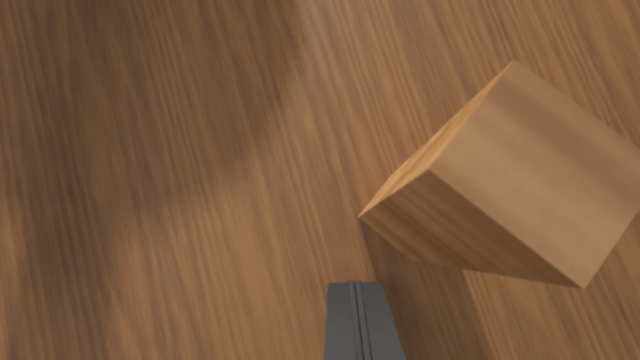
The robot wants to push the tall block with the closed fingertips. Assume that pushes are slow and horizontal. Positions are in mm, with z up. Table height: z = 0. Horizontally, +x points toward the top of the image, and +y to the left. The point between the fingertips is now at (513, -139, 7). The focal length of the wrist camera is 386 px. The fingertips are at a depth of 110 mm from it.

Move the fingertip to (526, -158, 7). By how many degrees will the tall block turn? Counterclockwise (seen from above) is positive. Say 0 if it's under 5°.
32
